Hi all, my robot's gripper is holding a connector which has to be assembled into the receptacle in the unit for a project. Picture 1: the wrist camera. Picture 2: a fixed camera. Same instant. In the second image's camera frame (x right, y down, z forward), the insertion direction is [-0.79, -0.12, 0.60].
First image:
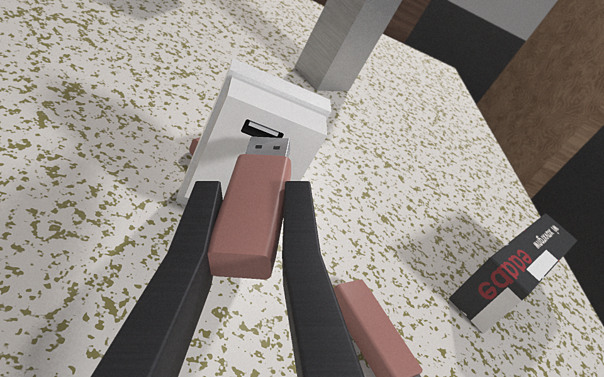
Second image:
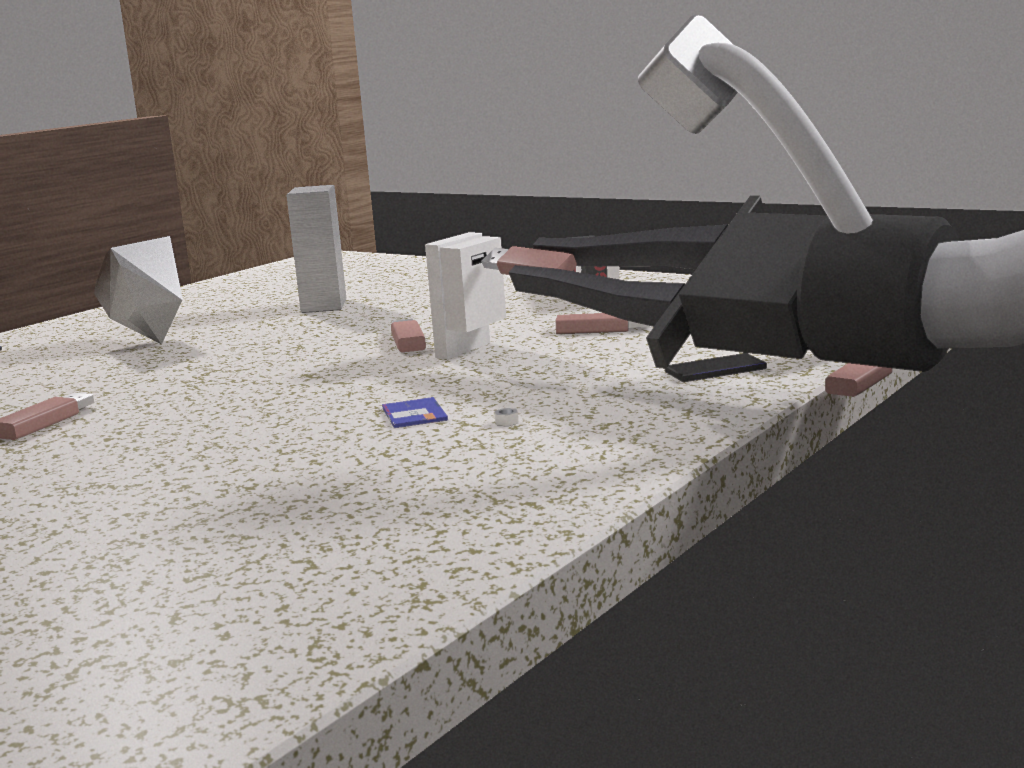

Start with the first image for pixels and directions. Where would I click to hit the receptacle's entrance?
[262, 132]
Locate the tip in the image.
[270, 143]
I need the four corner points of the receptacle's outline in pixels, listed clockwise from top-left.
[246, 118], [284, 133], [277, 146], [240, 131]
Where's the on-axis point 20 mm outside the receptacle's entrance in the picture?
[258, 171]
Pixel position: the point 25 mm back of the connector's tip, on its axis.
[257, 194]
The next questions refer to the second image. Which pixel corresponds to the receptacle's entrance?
[479, 258]
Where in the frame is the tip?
[489, 257]
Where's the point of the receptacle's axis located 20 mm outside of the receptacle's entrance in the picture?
[510, 260]
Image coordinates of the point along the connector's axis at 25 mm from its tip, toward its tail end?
[526, 262]
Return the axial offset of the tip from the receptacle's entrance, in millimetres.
4.3
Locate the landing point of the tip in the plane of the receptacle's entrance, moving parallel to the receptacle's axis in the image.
[482, 257]
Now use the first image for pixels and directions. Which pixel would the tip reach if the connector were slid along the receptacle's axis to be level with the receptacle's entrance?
[271, 135]
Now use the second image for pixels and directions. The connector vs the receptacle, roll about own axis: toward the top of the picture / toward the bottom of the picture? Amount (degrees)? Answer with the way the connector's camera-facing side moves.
25.3 degrees down
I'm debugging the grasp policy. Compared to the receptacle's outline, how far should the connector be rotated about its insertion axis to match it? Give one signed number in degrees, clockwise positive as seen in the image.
25.3°
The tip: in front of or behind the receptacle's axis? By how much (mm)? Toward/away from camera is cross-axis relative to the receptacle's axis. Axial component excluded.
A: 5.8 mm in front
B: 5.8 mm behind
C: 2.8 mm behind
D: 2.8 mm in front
C
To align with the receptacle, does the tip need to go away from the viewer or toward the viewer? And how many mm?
2.8 mm toward
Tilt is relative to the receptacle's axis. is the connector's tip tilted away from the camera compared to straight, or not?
yes
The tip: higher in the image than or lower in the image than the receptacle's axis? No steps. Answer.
Higher
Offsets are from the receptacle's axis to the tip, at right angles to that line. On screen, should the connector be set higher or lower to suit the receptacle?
lower
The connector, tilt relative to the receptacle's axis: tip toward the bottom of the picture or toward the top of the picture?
Up
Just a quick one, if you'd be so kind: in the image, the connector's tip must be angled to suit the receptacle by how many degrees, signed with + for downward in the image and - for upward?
+2.7°
